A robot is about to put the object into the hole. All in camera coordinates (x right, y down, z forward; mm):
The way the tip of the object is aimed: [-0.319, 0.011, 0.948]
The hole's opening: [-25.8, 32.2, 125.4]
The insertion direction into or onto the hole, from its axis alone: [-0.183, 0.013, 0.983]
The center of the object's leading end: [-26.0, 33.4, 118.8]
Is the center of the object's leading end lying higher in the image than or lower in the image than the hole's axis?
Lower
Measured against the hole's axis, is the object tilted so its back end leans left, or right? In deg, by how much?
Right, 8°
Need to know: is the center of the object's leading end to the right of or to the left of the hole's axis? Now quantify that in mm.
Left, 1.4 mm
